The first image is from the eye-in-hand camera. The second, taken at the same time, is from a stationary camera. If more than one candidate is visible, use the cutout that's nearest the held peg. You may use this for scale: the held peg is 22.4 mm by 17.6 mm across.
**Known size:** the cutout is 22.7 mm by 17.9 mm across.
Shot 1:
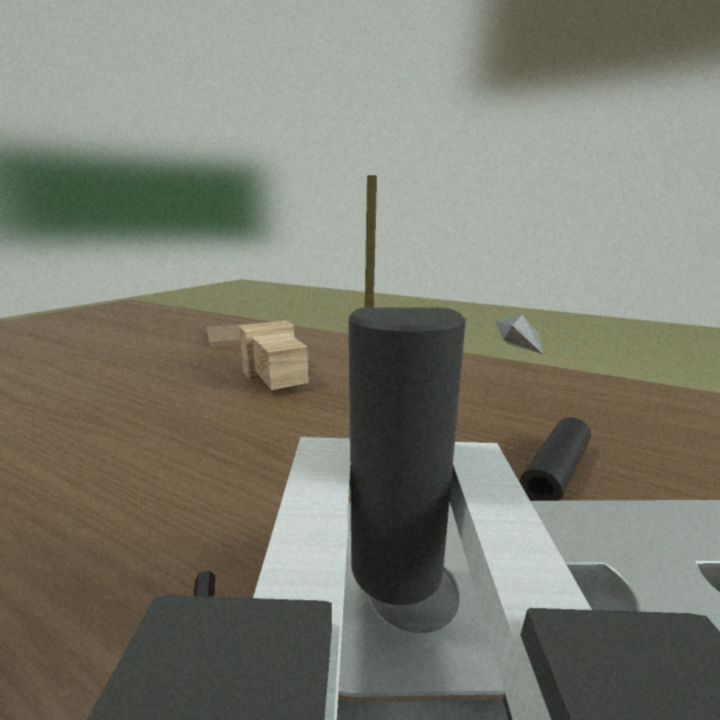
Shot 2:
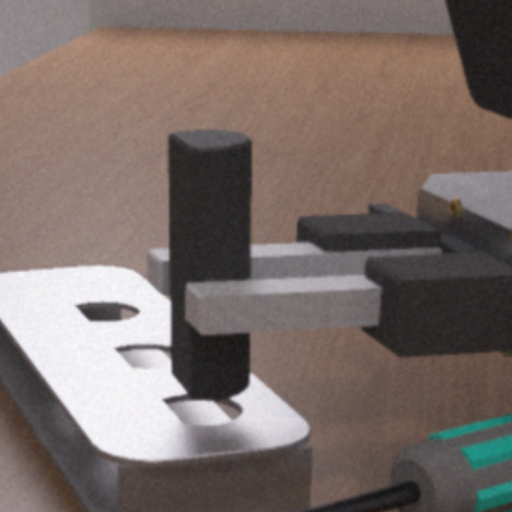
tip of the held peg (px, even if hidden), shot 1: (396,565)
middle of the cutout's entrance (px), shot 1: (412,586)
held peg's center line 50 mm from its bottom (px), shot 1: (403,375)
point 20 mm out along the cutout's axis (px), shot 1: (417,524)
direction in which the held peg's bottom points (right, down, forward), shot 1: [0.00, 0.95, 0.32]
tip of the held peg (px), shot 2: (205,386)
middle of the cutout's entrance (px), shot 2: (197,408)
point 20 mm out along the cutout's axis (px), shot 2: (198,334)
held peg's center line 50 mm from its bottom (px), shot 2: (204,191)
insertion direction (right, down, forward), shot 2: [0.01, 0.95, 0.32]
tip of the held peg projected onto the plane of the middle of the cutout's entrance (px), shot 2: (204,414)
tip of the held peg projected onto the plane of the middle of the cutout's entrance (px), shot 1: (395,588)
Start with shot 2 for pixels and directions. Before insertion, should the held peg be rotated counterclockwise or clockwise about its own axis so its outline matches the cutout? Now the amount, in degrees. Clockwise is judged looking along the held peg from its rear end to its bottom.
counterclockwise, 2°
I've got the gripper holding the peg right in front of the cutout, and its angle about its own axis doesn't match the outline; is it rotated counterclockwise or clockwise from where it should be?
It's rotated 2° clockwise from where it should be.
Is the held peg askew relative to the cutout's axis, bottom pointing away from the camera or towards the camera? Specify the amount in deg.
away, 1°
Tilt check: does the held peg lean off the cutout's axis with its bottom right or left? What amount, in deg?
right, 1°
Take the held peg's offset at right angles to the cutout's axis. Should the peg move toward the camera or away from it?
away
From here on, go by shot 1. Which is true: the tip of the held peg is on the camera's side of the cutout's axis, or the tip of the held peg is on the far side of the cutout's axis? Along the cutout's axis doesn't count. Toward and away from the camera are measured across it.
camera's side
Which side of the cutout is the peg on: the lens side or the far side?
the lens side
